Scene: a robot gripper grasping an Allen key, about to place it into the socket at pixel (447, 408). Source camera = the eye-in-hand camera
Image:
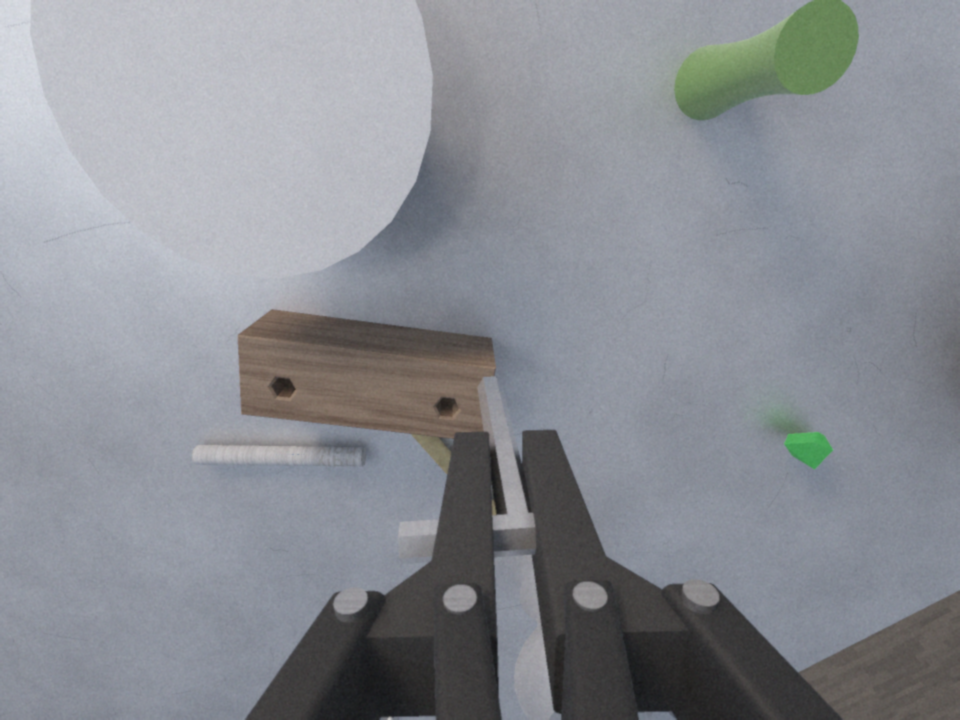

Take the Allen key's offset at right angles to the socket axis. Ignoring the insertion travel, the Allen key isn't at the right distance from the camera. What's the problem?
It's too close to the camera.

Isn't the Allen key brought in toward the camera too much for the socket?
Yes

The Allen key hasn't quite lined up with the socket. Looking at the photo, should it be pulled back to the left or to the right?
It should be pulled back to the left.

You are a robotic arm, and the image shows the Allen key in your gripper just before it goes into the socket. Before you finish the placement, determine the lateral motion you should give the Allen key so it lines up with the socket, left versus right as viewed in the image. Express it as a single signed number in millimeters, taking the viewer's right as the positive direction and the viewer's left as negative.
-13.8 mm

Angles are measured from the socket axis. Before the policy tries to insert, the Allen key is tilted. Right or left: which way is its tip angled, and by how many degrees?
Left, 3 degrees

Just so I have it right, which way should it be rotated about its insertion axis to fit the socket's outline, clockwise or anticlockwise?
Clockwise

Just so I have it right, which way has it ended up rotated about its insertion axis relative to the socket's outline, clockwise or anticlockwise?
Anticlockwise

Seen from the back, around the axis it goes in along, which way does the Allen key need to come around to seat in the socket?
Clockwise
